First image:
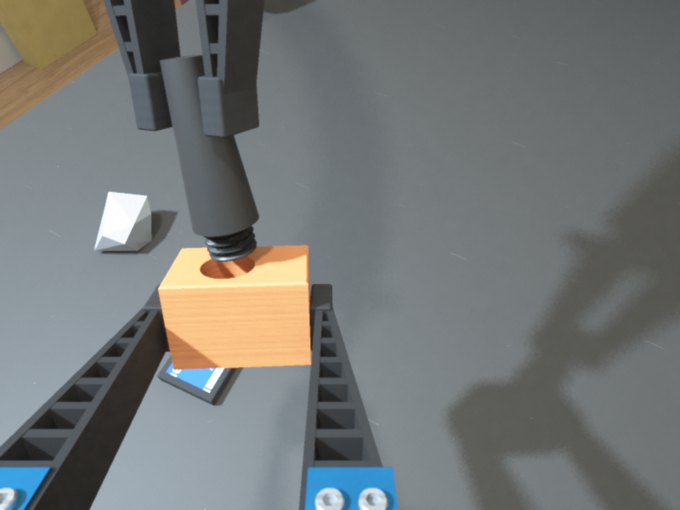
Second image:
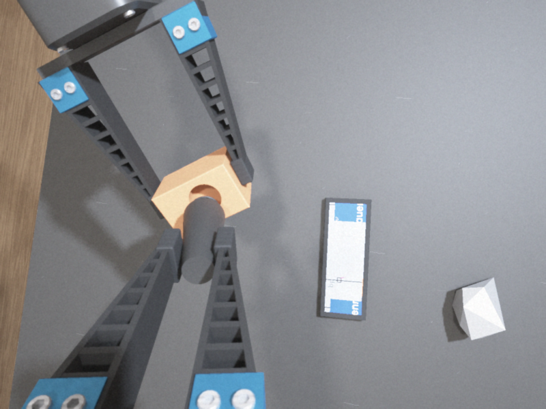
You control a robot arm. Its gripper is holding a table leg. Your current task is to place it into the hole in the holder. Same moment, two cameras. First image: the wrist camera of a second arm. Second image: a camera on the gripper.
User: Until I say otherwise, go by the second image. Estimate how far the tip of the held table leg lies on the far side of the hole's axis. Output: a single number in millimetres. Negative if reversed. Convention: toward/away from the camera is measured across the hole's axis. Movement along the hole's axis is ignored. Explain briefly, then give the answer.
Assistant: The second image: tip at (205, 209), hole at (205, 198)
The first image: tip at (233, 251), hole at (227, 266)
Let g be the gap along the axis, d the offset away from the second image's camera, and s the offset to the right in the second image
s ≈ 1.6 mm
In the second image it looks 5.1 mm out along the axis: 0.48 g + 0.88 d - 0.01 s = 5.1
In the first image it looks 4.7 mm out along the axis: 0.9 g + 0.23 d + 0.37 s = 4.7
Solving: g = 3.6 mm, d = 3.9 mm
Answer: 3.9
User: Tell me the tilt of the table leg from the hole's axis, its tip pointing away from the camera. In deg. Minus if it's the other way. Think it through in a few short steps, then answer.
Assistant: If it were straight, the table leg would be seen about 30° from end-on
It's seen about 24° from end-on
Its back end leans 30 - 24 = 6° towards the camera, so its tip points away from the camera
Answer: 6
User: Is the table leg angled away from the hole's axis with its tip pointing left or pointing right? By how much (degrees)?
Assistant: left, 4°
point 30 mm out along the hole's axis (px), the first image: (217, 174)
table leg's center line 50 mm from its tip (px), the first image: (192, 90)
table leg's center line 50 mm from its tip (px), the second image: (199, 258)
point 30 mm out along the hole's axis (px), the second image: (196, 228)
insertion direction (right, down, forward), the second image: [-0.02, -0.47, 0.88]
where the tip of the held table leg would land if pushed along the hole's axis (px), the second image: (206, 205)
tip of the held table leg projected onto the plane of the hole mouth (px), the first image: (234, 261)
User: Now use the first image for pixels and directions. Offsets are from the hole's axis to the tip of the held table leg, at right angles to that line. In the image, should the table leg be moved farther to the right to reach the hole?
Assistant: No
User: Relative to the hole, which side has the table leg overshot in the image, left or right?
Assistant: Right
